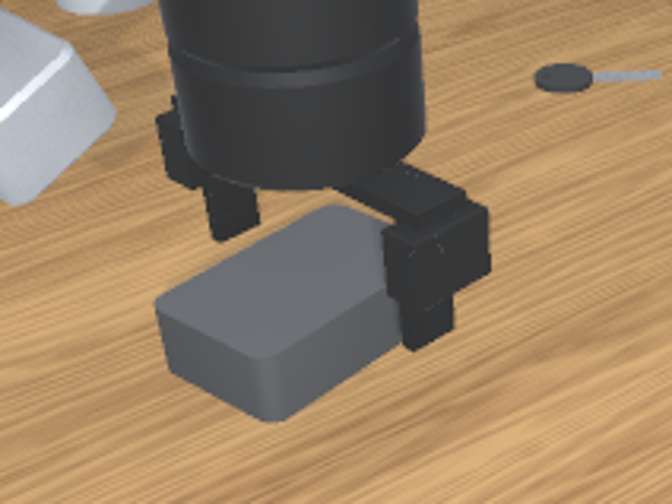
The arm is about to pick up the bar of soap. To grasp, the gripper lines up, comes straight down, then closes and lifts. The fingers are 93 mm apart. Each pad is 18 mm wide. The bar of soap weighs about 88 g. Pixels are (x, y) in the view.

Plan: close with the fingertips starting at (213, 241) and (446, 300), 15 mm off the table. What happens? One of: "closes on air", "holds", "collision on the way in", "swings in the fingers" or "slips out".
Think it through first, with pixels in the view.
Way in: clear.
The fingers overlap it by 9 mm from their tips.
Width at the pads: 56 mm
Once gripped, the pads press on it about 5° from head-on.
Weight: about 88 g
Center of mass: (305, 306), 19 mm horizontally from the middle of where it's gripped
The pads can hold that.
Answer: holds
